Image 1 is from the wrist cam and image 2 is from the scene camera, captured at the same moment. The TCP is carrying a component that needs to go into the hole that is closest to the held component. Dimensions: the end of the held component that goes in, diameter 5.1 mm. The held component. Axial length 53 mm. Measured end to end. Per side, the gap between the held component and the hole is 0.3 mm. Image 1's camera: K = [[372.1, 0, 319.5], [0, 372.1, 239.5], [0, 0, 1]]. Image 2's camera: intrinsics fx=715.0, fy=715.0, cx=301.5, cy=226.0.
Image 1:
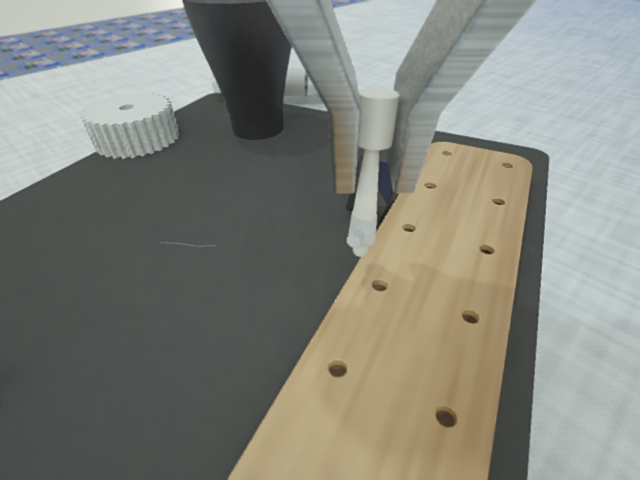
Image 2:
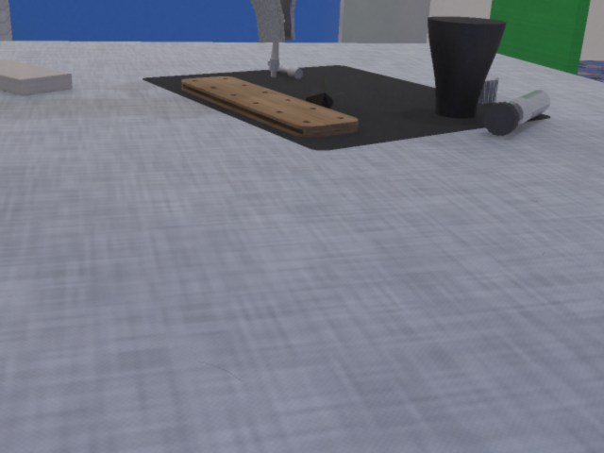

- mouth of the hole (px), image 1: (379,285)
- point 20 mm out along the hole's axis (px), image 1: (385,243)
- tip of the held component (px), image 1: (359,252)
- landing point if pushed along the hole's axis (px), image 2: (273,91)
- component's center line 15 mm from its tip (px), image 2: (274,59)
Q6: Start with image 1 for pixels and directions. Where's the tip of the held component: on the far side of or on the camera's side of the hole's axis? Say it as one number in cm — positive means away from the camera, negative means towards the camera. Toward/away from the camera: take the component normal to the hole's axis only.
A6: 0.2
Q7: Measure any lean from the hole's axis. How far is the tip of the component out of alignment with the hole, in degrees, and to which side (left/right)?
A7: 2 degrees, left
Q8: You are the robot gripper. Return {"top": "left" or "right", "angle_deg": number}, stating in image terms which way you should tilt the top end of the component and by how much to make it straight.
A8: {"top": "left", "angle_deg": 2}
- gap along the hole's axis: 1.3 cm
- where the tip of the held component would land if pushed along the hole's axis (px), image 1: (358,278)
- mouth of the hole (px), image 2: (265,92)
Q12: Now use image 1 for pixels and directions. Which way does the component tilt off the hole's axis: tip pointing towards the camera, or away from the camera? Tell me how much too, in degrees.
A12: 5° towards
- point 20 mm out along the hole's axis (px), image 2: (265,69)
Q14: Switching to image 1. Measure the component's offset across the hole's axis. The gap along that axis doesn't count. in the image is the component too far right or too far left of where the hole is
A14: too far left
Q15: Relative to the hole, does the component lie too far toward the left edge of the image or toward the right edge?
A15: It lies too far toward the left edge.
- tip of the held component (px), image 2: (273,76)
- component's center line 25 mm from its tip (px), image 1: (367,188)
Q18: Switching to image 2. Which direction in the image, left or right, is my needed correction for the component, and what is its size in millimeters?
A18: Left, 7 mm
